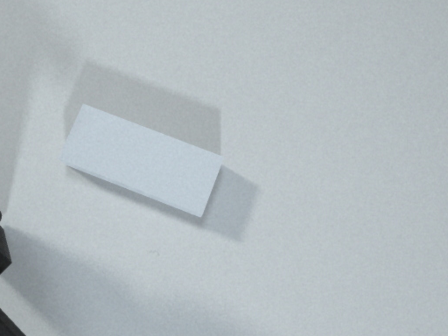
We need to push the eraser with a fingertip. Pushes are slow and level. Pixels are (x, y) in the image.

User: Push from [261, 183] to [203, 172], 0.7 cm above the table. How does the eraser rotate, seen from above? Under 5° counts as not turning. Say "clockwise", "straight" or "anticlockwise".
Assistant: straight
